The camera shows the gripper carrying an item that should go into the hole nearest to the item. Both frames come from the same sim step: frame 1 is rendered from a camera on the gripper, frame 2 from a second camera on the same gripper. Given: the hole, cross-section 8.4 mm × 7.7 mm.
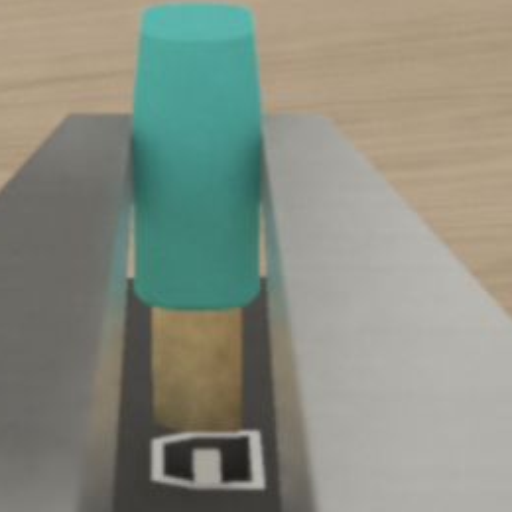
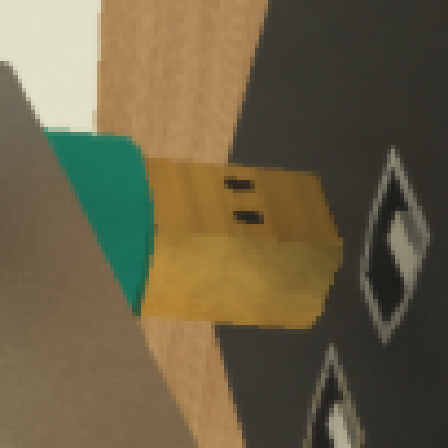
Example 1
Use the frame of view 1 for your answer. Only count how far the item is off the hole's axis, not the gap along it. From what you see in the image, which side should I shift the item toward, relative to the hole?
The right
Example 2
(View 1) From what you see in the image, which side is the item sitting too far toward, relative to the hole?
The left
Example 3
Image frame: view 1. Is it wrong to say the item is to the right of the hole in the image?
Yes
